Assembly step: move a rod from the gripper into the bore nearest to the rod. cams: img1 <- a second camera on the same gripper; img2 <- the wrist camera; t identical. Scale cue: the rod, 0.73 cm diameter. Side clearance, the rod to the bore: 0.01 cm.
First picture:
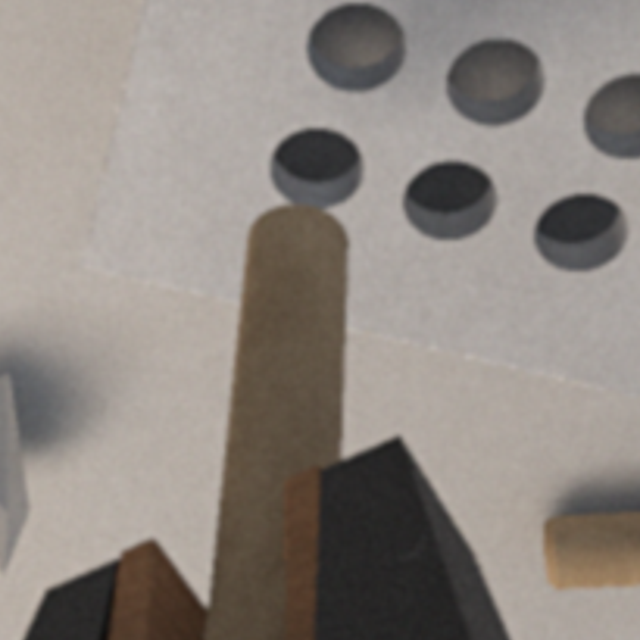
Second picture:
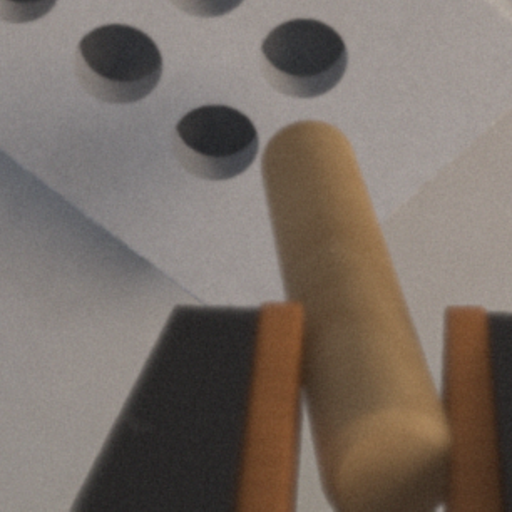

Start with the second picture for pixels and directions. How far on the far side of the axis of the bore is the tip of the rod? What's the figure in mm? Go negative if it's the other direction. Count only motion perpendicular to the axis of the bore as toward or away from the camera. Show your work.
The second picture: leading end at [307, 160], bore at [303, 58]
The first picture: leading end at [298, 236], bore at [316, 169]
Let g be the gap along the axis, d the offset away from the second picture's camera, and s the offset to the right in the second picture
s ≈ 0.0 mm
In the second picture it looks 7.9 mm out along the axis: 0.43 g + 0.9 d = 7.9
In the first picture it looks 4.9 mm out along the axis: 0.51 g - 0.75 d + 0.43 s = 4.9
Solving: g = 13.2 mm, d = 2.5 mm
Answer: +2.5
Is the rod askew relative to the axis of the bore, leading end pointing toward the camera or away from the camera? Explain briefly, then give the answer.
If it were straight, the rod would be seen about 29° from end-on
It's seen about 24° from end-on
Its rear end leans 29 - 24 = 5° toward the camera, so its leading end points away from the camera
Answer: Away
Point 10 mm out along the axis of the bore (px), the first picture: [315, 237]
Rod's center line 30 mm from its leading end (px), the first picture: [274, 575]
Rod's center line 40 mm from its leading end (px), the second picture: [385, 453]
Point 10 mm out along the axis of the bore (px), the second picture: [305, 113]
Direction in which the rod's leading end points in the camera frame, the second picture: [-0.12, -0.32, 0.94]
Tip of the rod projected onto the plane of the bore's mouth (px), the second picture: [304, 84]
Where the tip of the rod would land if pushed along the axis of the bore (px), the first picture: [301, 146]
